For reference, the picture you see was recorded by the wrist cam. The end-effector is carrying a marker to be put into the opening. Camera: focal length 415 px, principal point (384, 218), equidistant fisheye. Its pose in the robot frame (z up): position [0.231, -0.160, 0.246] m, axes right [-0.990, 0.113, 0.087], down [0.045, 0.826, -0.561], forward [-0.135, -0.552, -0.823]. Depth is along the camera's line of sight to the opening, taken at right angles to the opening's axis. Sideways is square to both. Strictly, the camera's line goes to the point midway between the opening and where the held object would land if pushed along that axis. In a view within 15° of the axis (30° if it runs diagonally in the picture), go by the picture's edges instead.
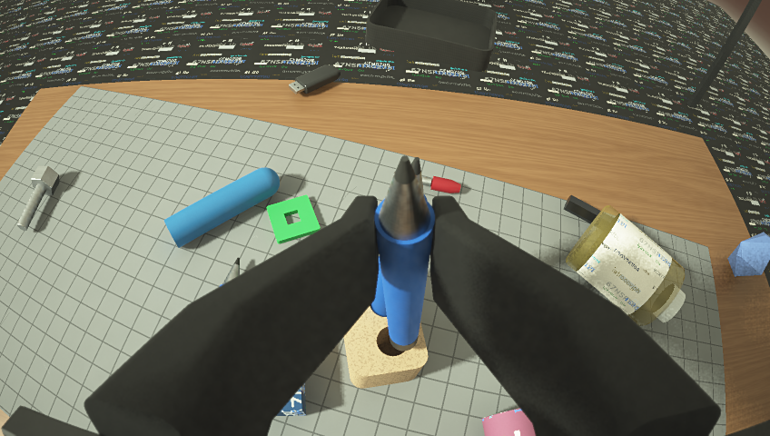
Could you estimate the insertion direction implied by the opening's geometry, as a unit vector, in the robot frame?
[0.00, 0.00, -1.00]
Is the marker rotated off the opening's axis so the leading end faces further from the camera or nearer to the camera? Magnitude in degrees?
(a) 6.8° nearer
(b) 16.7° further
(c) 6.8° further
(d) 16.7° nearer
c
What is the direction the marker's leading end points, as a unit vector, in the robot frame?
[-0.13, -0.06, -0.99]
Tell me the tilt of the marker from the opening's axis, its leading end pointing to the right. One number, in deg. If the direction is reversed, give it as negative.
5.2
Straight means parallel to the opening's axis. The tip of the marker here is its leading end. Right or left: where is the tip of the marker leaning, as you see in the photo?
right
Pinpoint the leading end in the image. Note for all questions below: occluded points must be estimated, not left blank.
(403, 337)
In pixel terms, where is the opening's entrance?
(392, 340)
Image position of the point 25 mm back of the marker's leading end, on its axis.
(403, 325)
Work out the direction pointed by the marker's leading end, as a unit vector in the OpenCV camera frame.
[0.04, 0.50, 0.87]
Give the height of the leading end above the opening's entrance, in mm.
7 mm
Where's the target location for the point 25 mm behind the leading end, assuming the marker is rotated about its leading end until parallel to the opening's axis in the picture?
(410, 321)
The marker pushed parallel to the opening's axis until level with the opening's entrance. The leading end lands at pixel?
(401, 341)
